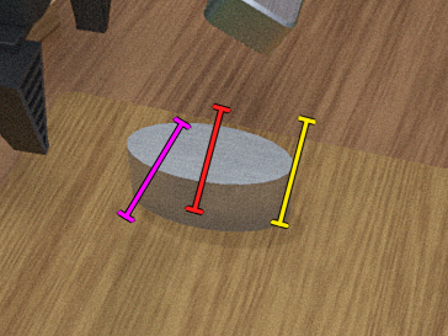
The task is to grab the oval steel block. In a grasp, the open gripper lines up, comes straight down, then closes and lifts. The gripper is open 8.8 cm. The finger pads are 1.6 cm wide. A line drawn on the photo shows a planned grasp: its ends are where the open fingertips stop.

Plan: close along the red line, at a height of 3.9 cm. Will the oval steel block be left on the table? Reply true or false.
false
